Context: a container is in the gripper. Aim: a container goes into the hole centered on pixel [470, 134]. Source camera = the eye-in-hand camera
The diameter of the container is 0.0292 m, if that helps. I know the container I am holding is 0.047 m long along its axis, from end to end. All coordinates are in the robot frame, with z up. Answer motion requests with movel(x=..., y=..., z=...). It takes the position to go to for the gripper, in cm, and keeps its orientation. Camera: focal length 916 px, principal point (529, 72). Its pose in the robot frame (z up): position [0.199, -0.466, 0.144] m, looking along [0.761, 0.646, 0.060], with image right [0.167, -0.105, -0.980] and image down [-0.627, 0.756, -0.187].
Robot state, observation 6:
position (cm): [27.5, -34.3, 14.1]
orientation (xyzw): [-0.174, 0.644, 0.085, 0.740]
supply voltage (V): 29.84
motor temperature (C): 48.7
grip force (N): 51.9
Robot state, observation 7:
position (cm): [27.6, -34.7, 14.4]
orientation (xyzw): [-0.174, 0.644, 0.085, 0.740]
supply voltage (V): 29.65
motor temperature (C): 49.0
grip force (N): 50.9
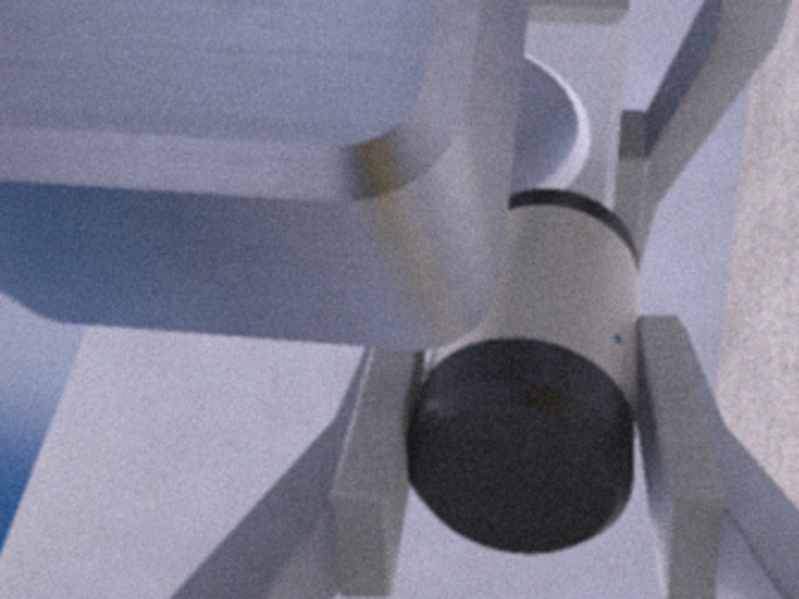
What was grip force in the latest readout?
50.9 N
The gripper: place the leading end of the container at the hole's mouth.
movel(x=28.7, y=-36.1, z=16.2)
